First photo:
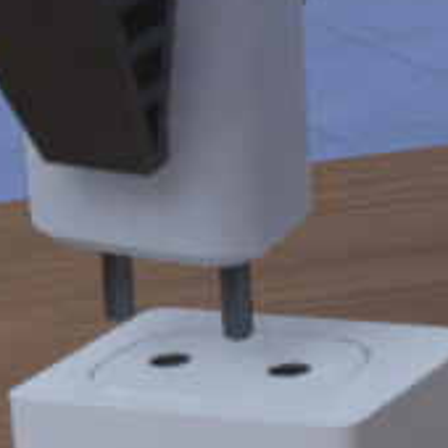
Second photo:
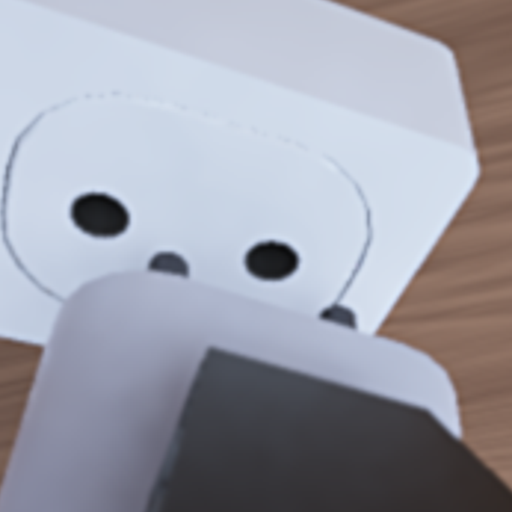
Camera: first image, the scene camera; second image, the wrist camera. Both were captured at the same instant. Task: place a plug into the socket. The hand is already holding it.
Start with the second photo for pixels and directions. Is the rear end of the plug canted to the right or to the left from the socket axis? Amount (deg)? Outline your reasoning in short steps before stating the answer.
Tip at [255, 292]
10 mm back along its center line: [250, 355]
If it were straight, that would be at [255, 363]
The difference has a component of 5.2 px to the left
At about 9.98 px/mm, that's 5.2 / 9.98 = 0.5 mm
Its rear end leans asin(0.5 / 10) = 3° that way, so its tip points to the right
Final answer: 3° left
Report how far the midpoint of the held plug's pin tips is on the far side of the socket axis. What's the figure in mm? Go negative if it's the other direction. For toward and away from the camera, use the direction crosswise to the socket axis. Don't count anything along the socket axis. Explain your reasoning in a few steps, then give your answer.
The second photo: tip at [255, 292], socket at [188, 239]
The first photo: tip at [178, 326], socket at [228, 365]
Let g be the gap along the axis, d the offset away from the second photo's camera, and s the offset to the right in the second photo
s ≈ 7.4 mm
In the second photo it looks 4.8 mm out along the axis: 0.68 g + 0.74 d - 0.04 s = 4.8
In the first photo it looks 6.0 mm out along the axis: 0.95 g + 0.29 d + 0.08 s = 6.0
Solving: g = 5.0 mm, d = 2.3 mm
Final answer: 2.3
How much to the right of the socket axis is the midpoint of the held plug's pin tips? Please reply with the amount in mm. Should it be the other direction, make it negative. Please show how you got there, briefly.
Tip at [255, 292], socket at [188, 239]
Gap along the axis ≈ 5.0 mm
Pushed straight in, it lands at [255, 259]
Its miss has a component of 68.0 px to the right
Scale that way ≈ 9.2 px/mm
Offset = 68.0 / 9.2 = 7.4 mm
Final answer: 7.4
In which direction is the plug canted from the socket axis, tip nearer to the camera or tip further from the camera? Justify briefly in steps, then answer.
If it were straight, the plug would be seen about 46° from end-on
It's seen about 39° from end-on
Its rear end leans 46 - 39 = 7° nearer to the camera, so its tip points further from the camera
Final answer: further
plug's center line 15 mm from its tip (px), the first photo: [172, 228]
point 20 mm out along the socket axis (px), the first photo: [217, 227]
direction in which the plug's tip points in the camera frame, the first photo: [0.11, 0.87, 0.47]
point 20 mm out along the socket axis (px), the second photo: [178, 385]
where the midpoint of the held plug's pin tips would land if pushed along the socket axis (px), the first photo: [181, 360]
